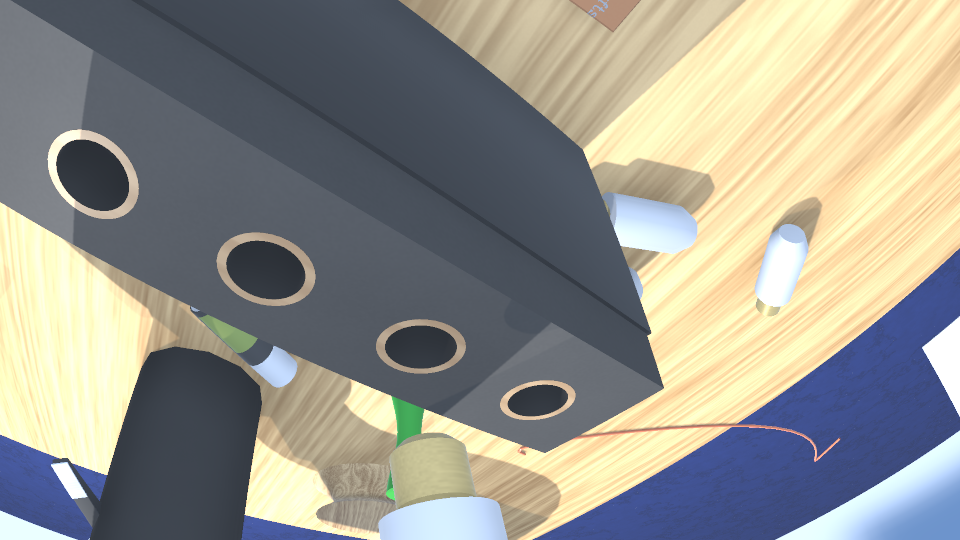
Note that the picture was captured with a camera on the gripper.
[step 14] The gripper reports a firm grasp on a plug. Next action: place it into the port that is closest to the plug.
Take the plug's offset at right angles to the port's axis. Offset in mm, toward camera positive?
-1.3 mm

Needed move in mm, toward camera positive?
1.3 mm

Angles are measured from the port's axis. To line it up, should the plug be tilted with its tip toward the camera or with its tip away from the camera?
Tilt it 2° with its tip away from the camera.

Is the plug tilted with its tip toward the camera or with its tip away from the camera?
It's tilted 2° with its tip toward the camera.

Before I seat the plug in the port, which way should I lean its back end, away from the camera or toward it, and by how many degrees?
Toward the camera, by 2 degrees.

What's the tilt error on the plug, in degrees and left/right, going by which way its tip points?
8° left

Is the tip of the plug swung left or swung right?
It's swung left.

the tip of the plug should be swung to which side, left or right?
right

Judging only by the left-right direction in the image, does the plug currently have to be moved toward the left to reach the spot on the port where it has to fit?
Yes

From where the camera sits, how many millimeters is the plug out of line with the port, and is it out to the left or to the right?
0.7 mm, to the right

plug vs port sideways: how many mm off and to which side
0.7 mm, right
